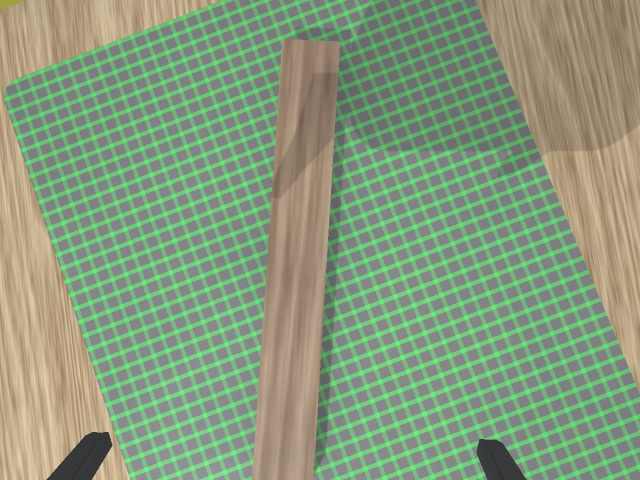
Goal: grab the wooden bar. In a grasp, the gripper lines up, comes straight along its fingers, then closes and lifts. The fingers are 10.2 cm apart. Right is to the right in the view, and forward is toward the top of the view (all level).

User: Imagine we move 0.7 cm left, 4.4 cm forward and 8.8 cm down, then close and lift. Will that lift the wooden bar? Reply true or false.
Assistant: false
